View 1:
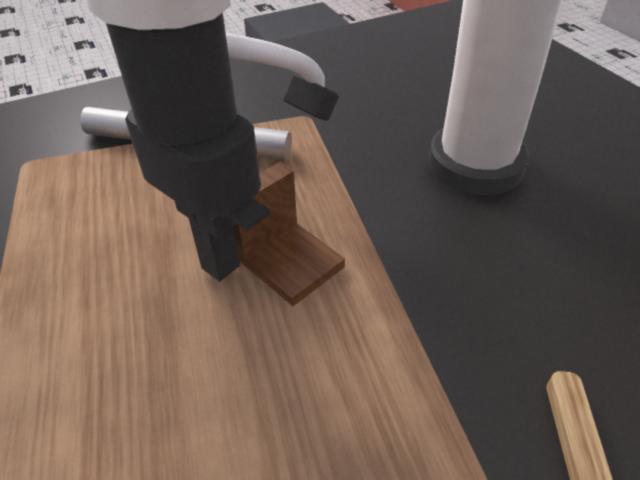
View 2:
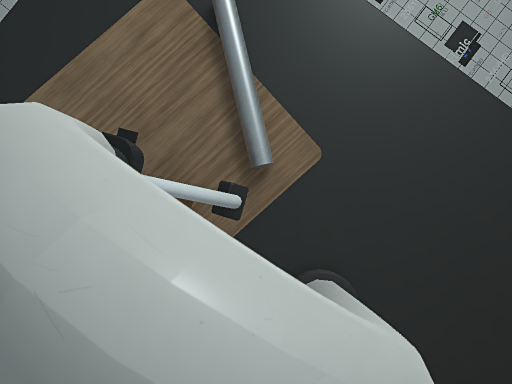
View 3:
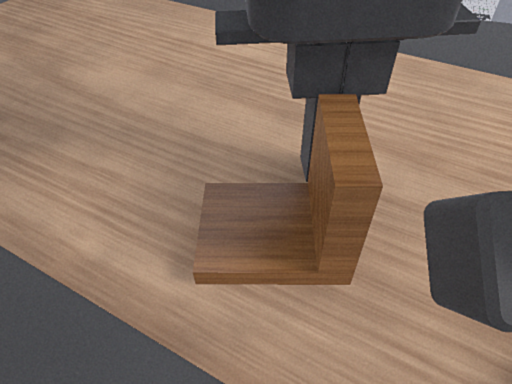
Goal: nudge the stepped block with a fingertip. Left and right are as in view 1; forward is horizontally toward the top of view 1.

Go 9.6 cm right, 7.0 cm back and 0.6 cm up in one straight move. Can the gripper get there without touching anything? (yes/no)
no
